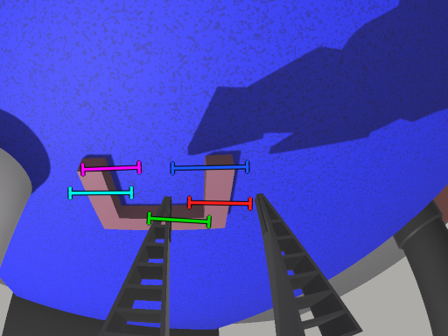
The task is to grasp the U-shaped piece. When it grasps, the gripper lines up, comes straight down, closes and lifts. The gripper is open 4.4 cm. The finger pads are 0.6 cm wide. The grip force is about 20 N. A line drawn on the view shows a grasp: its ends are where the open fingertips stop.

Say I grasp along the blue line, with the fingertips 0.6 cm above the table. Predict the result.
It's held firmly, and lifts cleanly.
